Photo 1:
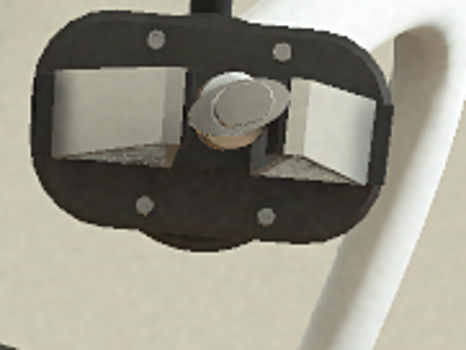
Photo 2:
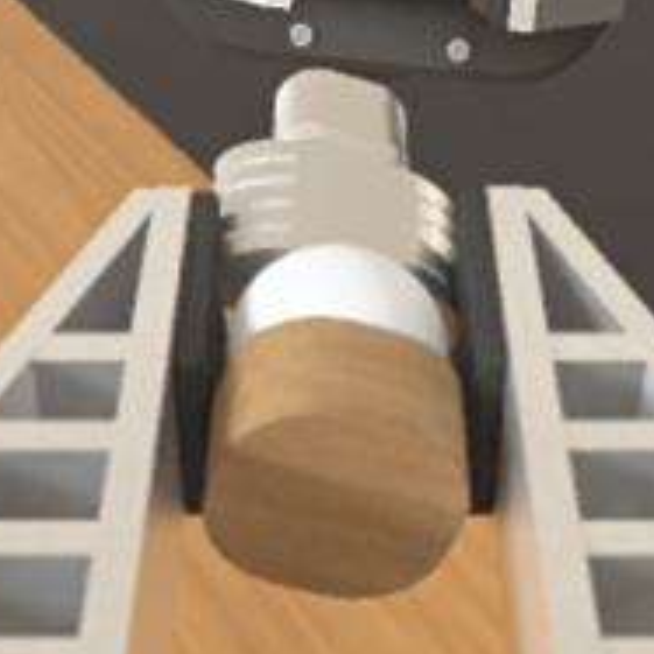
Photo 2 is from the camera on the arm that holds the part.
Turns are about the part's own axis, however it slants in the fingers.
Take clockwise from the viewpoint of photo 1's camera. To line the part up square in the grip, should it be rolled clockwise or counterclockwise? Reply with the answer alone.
Clockwise
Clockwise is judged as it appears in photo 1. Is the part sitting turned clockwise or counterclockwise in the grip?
Counterclockwise
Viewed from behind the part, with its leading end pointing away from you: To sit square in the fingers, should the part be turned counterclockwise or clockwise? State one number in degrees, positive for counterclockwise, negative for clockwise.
18.8
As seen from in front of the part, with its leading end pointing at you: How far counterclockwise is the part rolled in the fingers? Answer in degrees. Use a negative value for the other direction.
18.8
